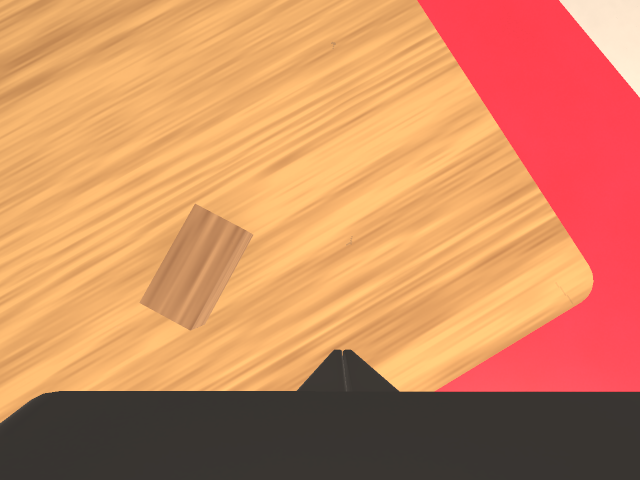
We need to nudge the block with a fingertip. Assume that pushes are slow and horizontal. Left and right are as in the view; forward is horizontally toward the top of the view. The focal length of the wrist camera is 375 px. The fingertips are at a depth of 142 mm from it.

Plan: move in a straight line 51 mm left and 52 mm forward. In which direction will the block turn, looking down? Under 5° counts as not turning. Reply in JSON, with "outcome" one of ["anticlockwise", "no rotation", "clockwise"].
{"outcome": "anticlockwise"}
